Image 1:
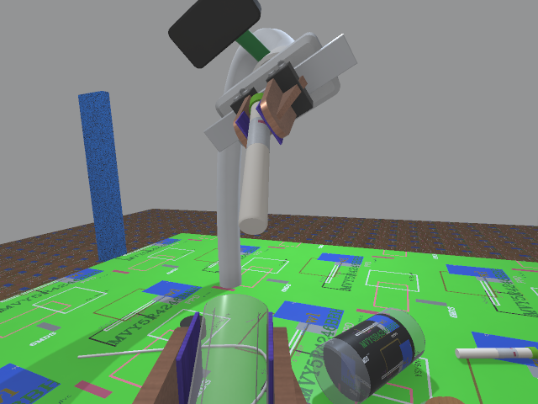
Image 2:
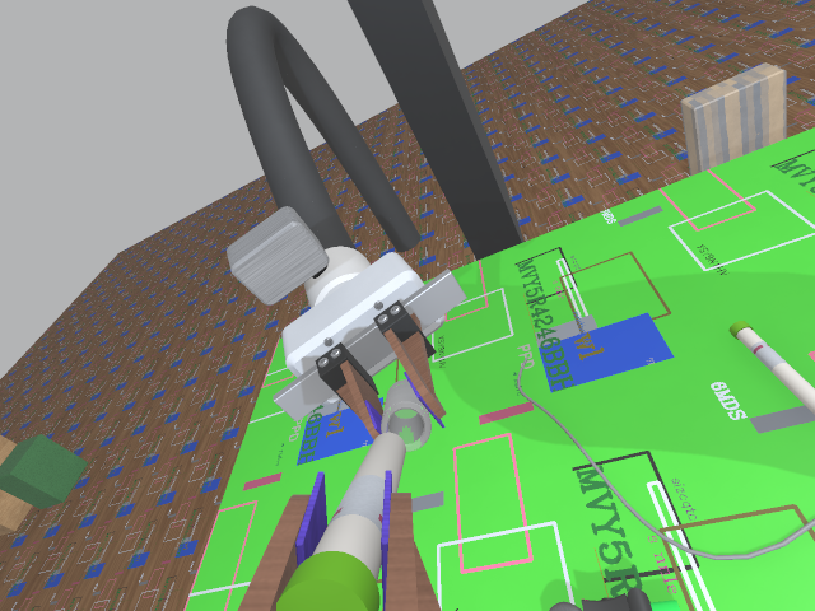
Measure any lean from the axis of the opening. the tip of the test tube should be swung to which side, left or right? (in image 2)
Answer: left
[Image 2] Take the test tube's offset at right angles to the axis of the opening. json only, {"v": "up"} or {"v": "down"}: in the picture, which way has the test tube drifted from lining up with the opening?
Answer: {"v": "up"}
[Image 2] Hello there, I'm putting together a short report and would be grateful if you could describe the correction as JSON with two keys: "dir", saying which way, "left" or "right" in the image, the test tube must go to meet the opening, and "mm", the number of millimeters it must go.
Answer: {"dir": "right", "mm": 5.8}
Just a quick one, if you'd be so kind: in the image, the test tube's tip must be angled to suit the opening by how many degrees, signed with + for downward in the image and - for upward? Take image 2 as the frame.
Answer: -3°
